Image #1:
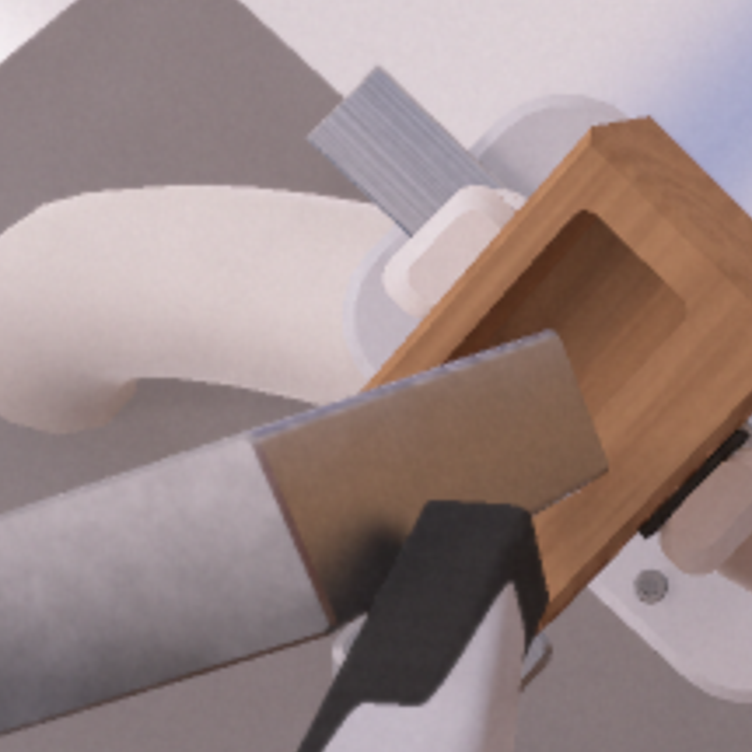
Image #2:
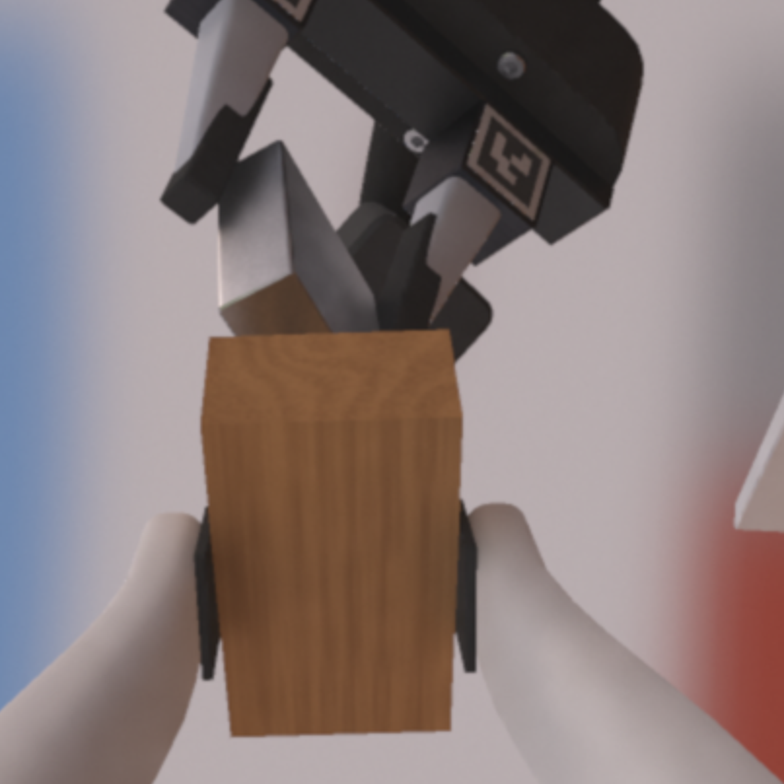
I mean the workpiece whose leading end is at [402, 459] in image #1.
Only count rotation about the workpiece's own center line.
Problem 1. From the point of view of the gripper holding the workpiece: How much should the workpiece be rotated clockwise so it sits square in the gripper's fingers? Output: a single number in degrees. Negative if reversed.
21

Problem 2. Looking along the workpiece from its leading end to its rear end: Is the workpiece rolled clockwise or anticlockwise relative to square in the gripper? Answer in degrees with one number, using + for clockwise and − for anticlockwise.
21

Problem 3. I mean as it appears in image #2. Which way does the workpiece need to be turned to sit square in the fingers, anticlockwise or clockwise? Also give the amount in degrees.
Anticlockwise, 21 degrees

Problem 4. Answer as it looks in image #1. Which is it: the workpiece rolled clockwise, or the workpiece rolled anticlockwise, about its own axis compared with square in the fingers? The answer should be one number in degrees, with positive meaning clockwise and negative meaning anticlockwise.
-21
